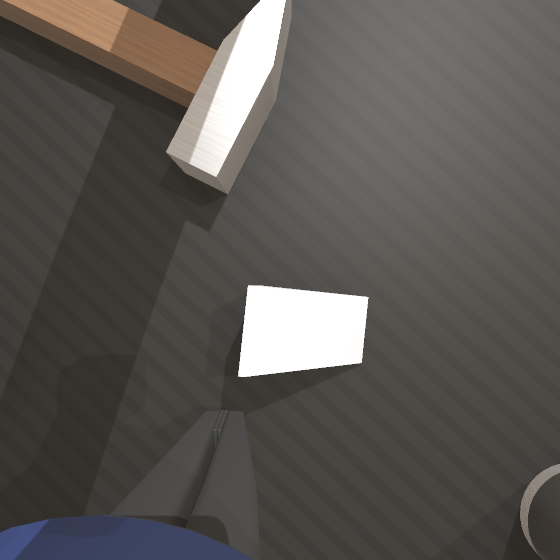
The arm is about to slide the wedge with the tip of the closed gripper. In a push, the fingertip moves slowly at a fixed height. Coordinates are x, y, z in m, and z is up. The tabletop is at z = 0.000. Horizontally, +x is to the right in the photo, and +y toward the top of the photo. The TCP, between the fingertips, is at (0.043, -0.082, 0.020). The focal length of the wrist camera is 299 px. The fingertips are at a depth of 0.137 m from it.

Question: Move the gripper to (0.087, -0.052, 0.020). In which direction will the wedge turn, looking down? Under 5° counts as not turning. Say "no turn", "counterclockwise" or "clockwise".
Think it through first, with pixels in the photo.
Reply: The push goes from (224, 422) to (322, 357).
In the photo, it goes mostly right.
The center of mass is at (294, 325).
The push's line passes below the center of mass.
Pushing right, below the center of mass, turns it counterclockwise.
Answer: counterclockwise
